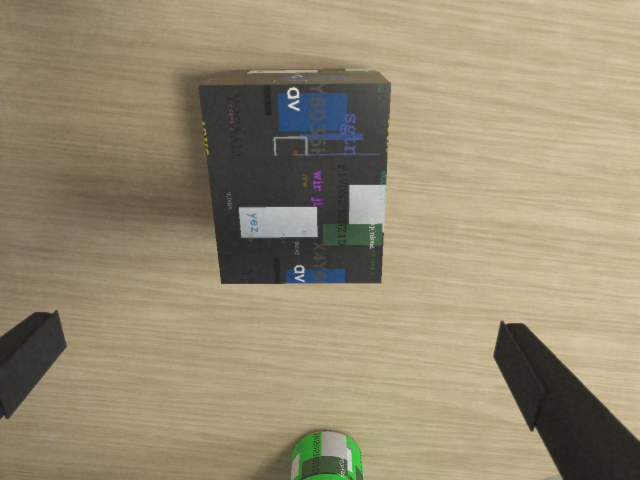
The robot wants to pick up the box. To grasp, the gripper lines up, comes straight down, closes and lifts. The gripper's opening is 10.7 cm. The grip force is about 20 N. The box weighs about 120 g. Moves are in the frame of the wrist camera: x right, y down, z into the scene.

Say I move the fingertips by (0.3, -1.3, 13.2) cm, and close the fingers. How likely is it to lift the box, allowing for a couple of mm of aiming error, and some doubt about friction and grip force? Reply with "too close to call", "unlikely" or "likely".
likely
